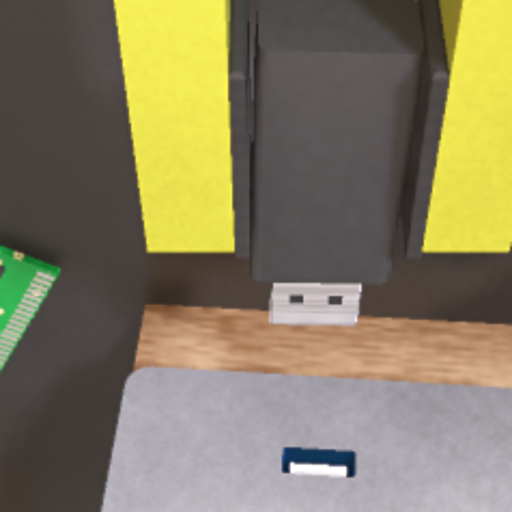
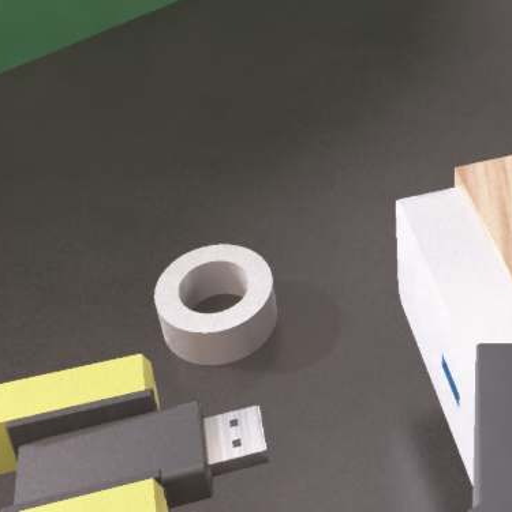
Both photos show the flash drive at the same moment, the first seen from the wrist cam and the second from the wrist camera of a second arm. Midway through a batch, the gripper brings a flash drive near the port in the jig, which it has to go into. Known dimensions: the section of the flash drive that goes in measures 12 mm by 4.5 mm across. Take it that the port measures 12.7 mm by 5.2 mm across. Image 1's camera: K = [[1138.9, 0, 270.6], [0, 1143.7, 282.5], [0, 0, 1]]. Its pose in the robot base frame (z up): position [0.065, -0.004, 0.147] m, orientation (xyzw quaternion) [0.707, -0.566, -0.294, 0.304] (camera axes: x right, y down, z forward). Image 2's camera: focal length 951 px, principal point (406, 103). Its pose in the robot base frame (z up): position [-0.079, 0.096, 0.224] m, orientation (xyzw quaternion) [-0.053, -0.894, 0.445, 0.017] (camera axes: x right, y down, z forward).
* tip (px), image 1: (312, 313)
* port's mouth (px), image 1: (319, 461)
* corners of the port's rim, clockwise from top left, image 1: (282, 446), (356, 451), (355, 477), (280, 472)
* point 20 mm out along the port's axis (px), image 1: (323, 394)
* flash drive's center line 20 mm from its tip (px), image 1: (322, 213)
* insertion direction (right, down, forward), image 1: [0.00, 0.64, 0.77]
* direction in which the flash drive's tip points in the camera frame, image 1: [-0.03, 0.66, 0.75]
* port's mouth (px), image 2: (450, 379)
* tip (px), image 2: (263, 433)
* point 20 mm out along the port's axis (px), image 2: (364, 402)
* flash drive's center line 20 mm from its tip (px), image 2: (168, 457)
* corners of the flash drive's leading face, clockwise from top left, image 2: (258, 404), (261, 417), (269, 462), (266, 449)
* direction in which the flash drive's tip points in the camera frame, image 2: [0.96, -0.19, 0.19]
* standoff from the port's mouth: 43 mm
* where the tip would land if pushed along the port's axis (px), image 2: (453, 382)
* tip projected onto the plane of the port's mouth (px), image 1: (305, 471)
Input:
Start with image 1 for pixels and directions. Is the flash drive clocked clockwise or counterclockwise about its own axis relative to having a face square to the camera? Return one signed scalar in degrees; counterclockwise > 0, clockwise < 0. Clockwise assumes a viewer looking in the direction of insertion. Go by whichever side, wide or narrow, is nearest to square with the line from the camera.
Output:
6
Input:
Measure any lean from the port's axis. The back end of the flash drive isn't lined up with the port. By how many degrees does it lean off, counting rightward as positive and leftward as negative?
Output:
+2°
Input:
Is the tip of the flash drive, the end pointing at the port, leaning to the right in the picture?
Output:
No
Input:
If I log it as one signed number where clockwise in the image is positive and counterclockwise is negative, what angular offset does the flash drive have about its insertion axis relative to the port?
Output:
-4°
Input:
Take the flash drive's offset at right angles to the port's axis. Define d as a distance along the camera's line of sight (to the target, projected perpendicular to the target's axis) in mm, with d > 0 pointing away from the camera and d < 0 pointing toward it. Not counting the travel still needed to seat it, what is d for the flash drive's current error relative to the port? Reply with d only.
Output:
-2
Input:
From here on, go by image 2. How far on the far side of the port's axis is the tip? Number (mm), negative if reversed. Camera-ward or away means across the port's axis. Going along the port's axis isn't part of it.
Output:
-3
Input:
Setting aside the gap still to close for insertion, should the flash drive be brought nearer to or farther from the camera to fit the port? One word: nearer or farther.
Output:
farther
